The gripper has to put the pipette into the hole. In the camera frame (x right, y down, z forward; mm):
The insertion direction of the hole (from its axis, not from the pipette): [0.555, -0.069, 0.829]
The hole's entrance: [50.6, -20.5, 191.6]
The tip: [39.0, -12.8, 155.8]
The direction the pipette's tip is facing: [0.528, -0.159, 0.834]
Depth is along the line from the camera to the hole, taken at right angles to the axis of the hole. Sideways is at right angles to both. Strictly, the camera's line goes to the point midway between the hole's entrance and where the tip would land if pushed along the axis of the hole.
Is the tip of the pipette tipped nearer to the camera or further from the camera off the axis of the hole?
further
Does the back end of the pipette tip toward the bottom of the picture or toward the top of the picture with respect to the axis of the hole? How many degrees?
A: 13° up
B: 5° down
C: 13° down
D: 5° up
B
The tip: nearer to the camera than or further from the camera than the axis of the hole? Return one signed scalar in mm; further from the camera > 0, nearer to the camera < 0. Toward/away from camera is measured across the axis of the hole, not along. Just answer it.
-10.7
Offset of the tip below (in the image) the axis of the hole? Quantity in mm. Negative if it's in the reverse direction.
4.4
